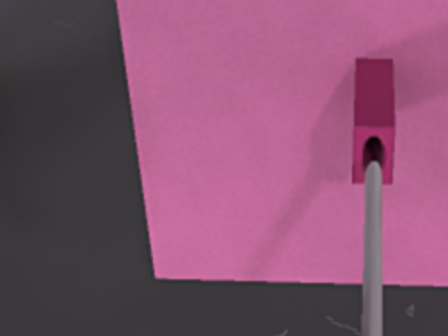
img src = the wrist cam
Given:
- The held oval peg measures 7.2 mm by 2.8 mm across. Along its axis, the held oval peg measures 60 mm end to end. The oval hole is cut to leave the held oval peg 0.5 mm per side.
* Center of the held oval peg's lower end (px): [373, 179]
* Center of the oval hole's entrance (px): [373, 157]
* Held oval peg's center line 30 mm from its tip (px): [372, 298]
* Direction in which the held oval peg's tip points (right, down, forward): [0.01, -0.64, 0.77]
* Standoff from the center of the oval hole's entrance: 7.0 mm
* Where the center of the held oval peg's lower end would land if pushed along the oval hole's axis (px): [373, 157]
